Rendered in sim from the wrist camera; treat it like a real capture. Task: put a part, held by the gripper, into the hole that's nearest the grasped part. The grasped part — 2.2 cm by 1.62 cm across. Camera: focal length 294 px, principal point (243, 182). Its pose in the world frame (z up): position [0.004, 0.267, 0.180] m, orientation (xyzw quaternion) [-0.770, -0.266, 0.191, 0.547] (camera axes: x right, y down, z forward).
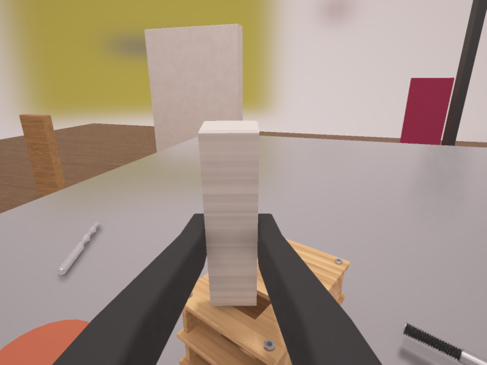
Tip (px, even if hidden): (234, 294)
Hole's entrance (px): (246, 298)
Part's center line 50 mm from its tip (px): (231, 208)
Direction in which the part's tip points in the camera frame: [0.01, 0.91, 0.42]
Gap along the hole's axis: 3.0 mm
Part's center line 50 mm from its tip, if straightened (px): (232, 203)
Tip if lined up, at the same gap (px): (246, 294)

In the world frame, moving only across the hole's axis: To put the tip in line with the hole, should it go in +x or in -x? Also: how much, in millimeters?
+x, 5.0 mm

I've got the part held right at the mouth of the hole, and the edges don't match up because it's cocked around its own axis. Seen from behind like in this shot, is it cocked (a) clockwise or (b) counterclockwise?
b

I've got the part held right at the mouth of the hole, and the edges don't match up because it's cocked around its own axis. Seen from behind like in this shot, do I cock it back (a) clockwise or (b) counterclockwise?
a

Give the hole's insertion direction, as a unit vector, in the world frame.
[0.00, 0.00, -1.00]

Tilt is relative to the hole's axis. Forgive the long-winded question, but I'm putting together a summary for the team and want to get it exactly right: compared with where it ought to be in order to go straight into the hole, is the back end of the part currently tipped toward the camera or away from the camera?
Toward

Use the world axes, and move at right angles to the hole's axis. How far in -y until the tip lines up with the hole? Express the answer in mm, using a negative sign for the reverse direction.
-4.0

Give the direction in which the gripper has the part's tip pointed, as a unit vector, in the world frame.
[-0.06, 0.08, -0.99]
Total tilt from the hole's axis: 6 degrees
